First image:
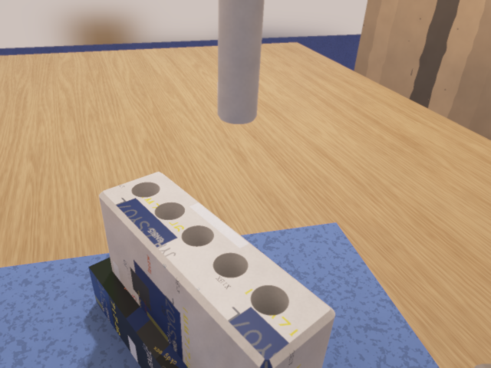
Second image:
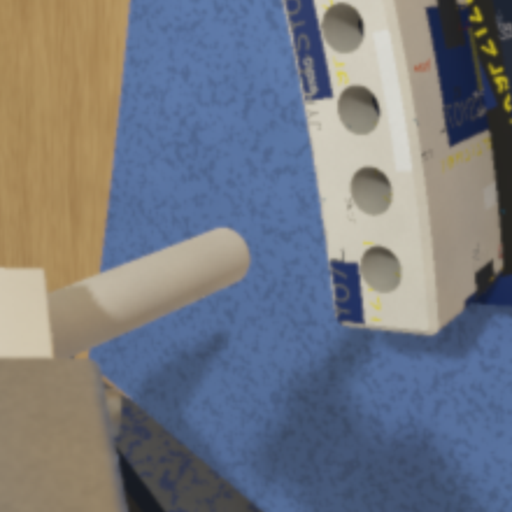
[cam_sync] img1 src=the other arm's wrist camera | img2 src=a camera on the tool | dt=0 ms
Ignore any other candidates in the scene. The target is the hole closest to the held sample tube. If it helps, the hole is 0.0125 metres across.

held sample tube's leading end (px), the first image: (237, 117)
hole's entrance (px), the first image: (230, 264)
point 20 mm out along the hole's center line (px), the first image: (232, 220)
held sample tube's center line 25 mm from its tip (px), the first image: (240, 23)
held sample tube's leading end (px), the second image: (230, 253)
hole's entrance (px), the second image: (371, 191)
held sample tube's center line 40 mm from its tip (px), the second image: (71, 320)
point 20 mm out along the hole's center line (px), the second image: (328, 210)
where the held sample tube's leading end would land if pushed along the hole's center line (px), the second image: (373, 189)
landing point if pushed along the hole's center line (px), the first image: (231, 263)

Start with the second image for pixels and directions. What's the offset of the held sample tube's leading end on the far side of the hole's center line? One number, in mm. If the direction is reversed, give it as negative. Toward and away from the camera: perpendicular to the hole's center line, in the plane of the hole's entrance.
-0.7

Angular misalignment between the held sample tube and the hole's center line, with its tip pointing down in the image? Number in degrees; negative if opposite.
0

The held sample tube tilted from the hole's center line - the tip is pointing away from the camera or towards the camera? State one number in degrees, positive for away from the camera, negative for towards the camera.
0
